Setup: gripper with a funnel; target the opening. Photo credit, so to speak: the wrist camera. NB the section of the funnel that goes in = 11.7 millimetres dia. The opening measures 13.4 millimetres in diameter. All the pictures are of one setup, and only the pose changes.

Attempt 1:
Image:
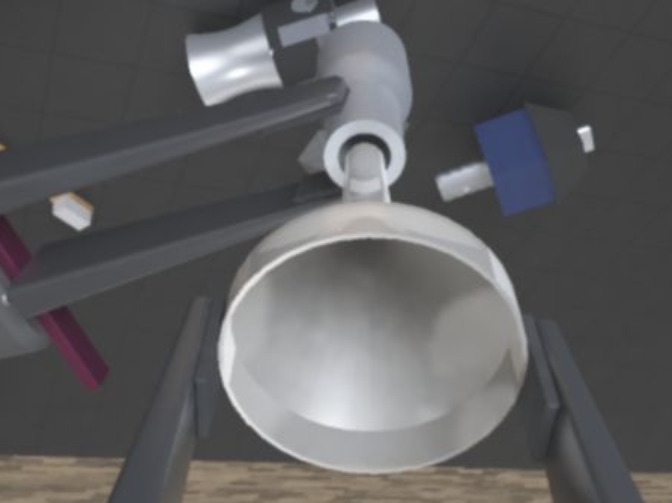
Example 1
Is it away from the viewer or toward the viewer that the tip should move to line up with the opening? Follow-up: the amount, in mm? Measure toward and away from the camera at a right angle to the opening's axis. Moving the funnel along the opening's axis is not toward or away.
0 mm
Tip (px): (364, 160)
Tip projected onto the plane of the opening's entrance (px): (364, 157)

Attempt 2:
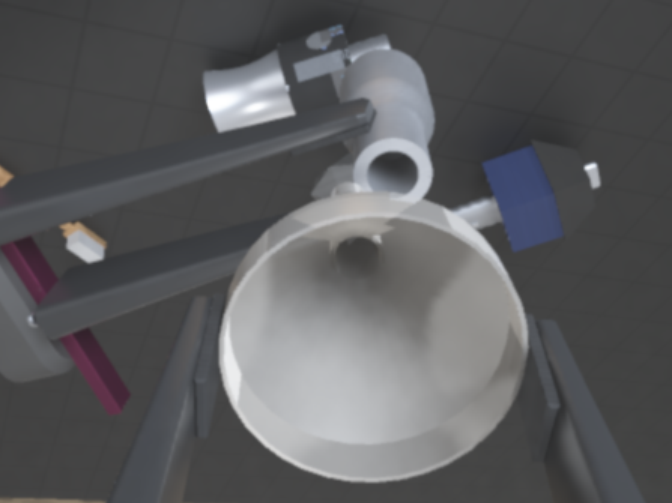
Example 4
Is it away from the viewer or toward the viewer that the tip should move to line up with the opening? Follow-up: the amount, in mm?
Toward, 3 mm
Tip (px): (348, 199)
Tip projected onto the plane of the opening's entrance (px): (348, 188)

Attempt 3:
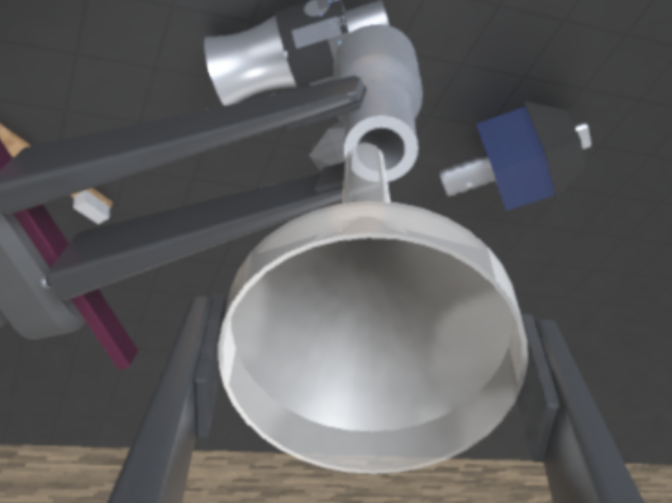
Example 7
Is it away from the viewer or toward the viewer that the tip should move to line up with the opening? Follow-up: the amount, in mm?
Away, 8 mm
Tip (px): (364, 160)
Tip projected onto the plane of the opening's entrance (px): (363, 122)

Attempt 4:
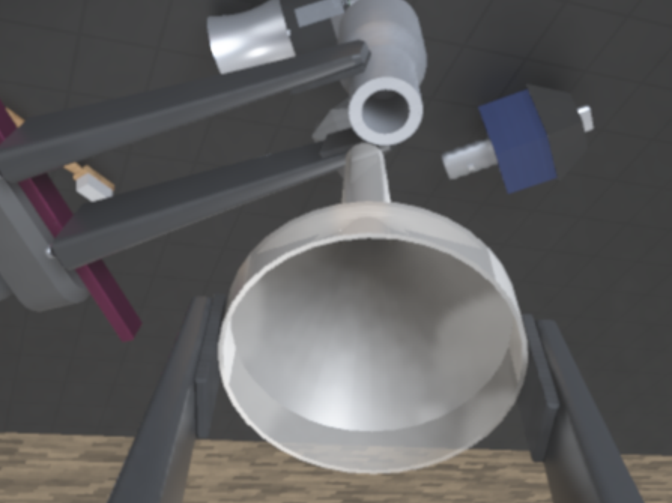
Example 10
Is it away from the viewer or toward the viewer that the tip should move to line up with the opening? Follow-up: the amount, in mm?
0 mm
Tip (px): (364, 160)
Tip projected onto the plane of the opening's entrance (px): (363, 113)

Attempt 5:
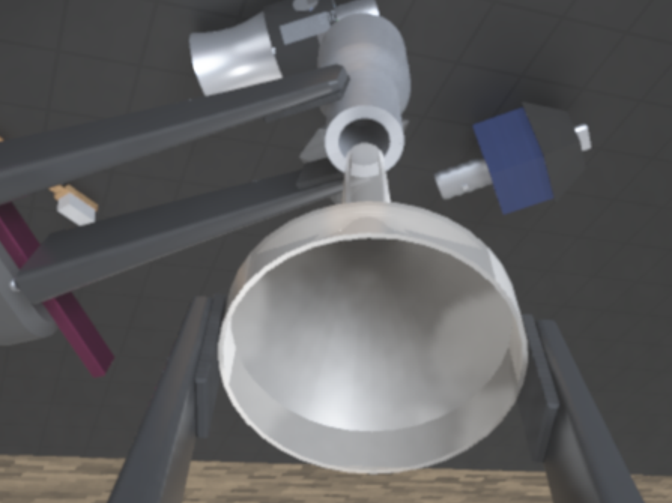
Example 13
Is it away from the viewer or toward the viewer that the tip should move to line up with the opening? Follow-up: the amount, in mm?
0 mm
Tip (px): (364, 160)
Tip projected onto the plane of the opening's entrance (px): (364, 143)

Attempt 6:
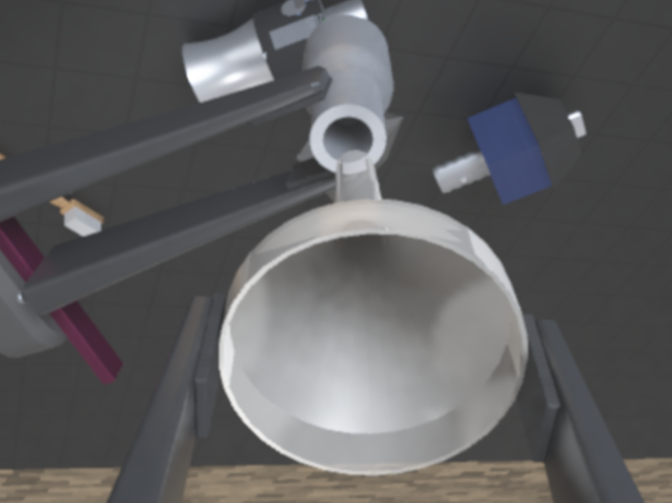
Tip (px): (354, 167)
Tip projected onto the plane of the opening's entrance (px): (353, 139)

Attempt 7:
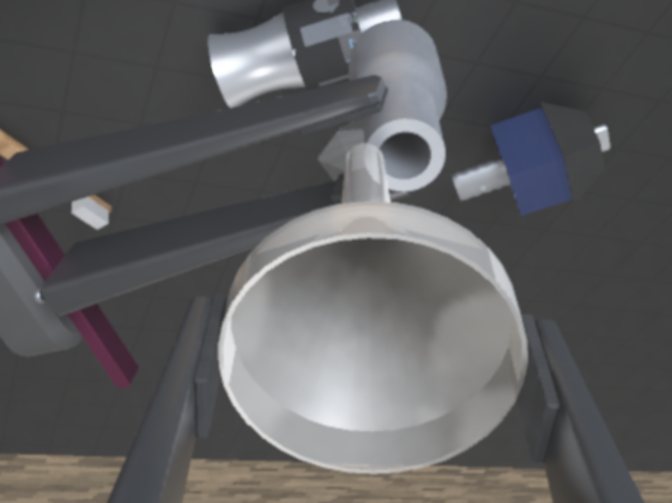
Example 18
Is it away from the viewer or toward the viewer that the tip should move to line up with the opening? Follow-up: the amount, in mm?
Away, 2 mm
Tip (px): (364, 160)
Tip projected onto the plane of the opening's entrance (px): (364, 152)

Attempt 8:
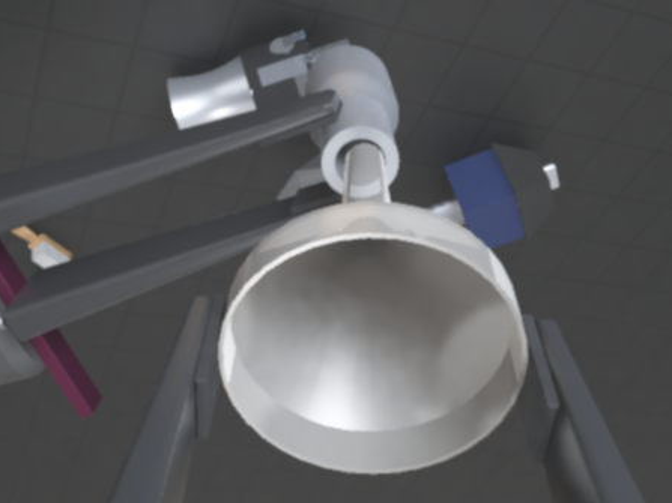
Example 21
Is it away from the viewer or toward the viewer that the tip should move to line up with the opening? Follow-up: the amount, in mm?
Away, 5 mm
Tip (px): (364, 160)
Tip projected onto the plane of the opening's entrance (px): (361, 144)
